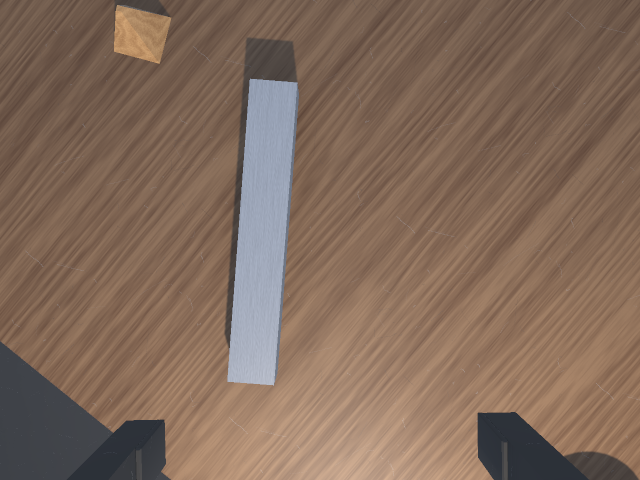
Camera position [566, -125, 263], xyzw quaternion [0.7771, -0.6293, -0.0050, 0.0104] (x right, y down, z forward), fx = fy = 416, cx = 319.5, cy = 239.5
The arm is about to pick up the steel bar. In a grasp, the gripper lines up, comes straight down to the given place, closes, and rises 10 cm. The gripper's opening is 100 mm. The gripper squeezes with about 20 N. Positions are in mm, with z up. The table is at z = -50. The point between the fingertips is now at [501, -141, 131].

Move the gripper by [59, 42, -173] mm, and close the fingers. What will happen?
It's held firmly, and lifts cleanly.

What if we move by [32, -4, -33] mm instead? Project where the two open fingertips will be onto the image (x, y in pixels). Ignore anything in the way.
[221, 322] and [471, 317]

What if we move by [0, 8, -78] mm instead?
[206, 360] and [403, 356]
